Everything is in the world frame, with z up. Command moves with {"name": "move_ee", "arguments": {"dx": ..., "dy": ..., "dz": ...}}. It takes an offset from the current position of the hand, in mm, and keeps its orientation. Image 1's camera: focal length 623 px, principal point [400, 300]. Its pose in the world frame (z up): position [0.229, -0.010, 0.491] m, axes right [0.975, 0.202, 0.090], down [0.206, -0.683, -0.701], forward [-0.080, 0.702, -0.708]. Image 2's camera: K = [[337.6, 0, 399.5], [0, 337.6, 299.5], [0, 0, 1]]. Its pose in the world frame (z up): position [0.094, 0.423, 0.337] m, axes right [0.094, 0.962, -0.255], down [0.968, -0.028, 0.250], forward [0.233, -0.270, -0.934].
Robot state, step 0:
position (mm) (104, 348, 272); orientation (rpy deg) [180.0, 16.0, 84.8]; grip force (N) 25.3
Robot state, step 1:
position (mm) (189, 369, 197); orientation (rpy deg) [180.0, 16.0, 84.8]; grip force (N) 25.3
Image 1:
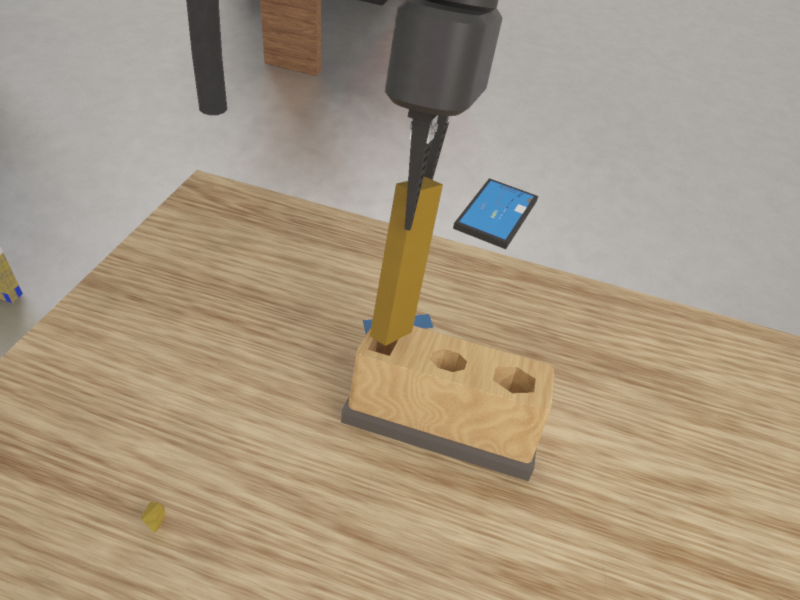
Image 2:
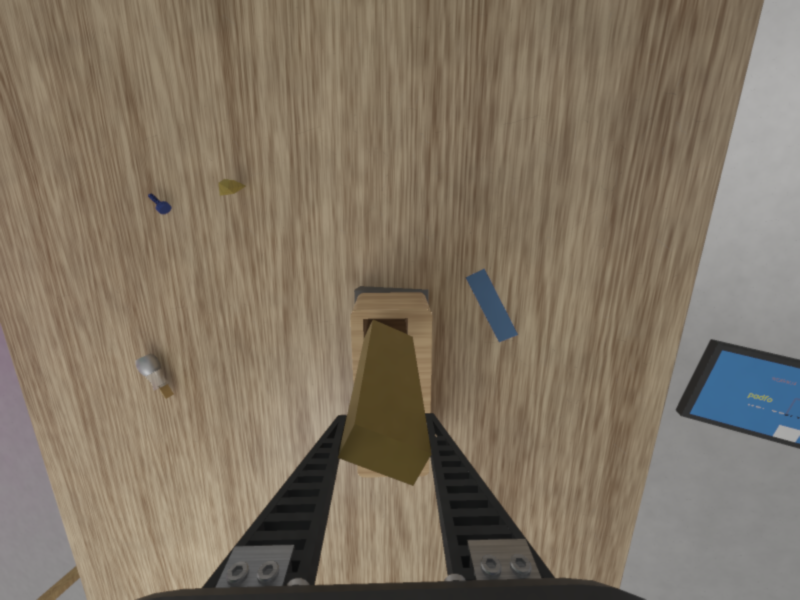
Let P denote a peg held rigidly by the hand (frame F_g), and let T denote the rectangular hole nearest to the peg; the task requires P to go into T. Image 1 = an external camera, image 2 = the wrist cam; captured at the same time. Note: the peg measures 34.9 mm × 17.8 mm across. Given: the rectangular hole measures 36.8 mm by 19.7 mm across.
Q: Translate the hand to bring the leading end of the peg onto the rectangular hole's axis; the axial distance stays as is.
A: {"name": "move_ee", "arguments": {"dx": -4, "dy": -2, "dz": 1}}

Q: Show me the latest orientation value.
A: [180.0, 16.0, 84.8]

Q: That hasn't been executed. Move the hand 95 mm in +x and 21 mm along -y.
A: {"name": "move_ee", "arguments": {"dx": 95, "dy": -21, "dz": 0}}
